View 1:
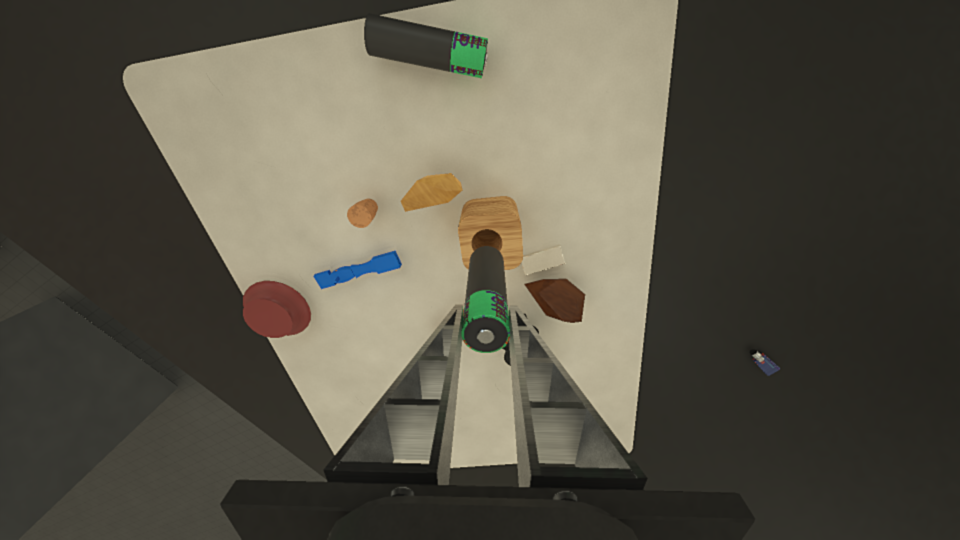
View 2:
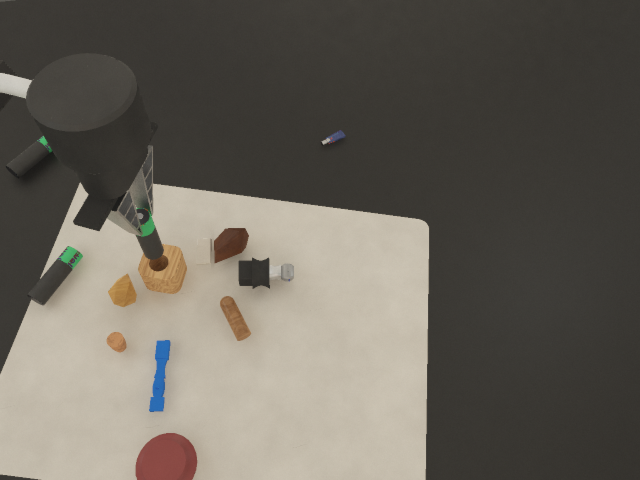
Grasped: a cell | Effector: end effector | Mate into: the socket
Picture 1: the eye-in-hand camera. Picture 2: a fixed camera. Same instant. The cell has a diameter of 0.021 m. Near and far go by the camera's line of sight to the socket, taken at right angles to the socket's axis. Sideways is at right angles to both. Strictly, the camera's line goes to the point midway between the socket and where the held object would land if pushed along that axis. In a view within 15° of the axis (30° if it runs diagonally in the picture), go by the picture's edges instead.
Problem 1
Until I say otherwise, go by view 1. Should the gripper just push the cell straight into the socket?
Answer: Yes. It's lined up and straight, so push it straight in.

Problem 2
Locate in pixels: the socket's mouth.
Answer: (486, 243)

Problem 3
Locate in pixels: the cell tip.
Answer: (486, 261)

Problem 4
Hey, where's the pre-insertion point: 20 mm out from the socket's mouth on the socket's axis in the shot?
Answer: (486, 256)

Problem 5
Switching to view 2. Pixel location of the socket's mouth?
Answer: (158, 262)

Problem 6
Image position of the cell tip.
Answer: (153, 251)

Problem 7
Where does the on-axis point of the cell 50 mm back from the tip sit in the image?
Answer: (144, 227)

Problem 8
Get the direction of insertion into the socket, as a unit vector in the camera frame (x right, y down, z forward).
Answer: [-0.07, 0.49, 0.87]

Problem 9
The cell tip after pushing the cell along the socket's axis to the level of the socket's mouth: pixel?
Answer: (158, 262)

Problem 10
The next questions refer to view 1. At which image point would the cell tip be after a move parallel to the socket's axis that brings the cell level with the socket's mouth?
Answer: (486, 243)
